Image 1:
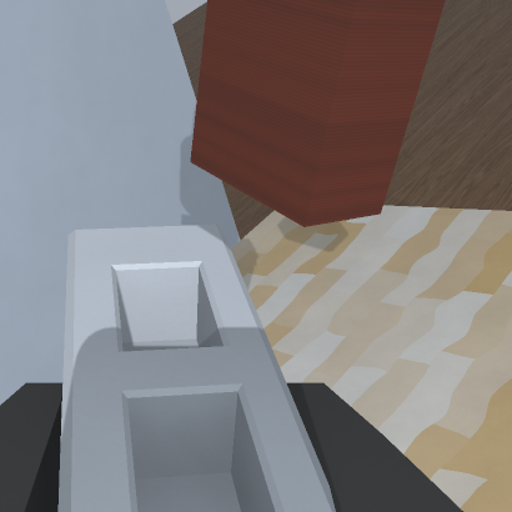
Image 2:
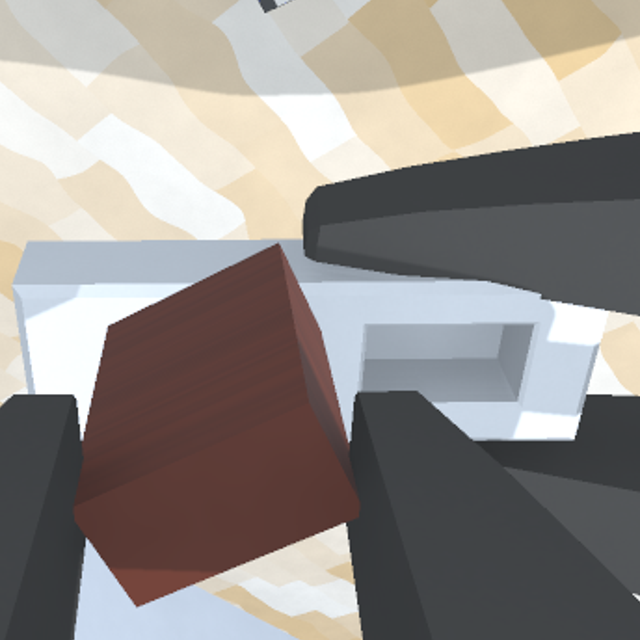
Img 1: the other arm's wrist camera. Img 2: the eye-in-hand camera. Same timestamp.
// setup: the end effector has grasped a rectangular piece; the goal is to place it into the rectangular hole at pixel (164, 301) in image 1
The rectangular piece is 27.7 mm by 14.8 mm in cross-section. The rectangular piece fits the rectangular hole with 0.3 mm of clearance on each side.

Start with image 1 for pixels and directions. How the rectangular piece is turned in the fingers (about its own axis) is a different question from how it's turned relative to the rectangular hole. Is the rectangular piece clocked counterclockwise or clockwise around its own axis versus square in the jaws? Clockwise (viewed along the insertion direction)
counterclockwise
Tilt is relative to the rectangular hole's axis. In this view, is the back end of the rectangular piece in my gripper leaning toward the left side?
No
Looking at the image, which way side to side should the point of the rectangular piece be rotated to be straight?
Right
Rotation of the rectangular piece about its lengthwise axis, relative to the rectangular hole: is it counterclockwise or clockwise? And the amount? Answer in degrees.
26.3° counterclockwise
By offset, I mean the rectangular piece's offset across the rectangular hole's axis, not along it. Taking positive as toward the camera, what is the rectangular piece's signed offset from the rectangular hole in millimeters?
-3 mm
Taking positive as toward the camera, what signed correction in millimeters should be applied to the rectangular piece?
+3 mm
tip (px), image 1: (280, 186)
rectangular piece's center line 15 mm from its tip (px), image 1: (302, 75)
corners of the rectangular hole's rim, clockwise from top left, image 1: (115, 266), (198, 262), (224, 343), (123, 348)
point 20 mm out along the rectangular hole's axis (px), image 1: (164, 178)
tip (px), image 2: (214, 328)
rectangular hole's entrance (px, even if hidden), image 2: (216, 369)
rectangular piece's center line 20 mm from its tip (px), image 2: (215, 389)
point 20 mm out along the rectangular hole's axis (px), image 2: (217, 434)
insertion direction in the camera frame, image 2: [-0.01, -0.62, 0.79]
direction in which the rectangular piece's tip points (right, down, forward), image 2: [-0.02, -0.54, 0.84]
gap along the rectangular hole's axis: 18 mm
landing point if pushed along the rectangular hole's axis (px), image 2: (214, 274)
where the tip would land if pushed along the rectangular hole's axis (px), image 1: (268, 295)
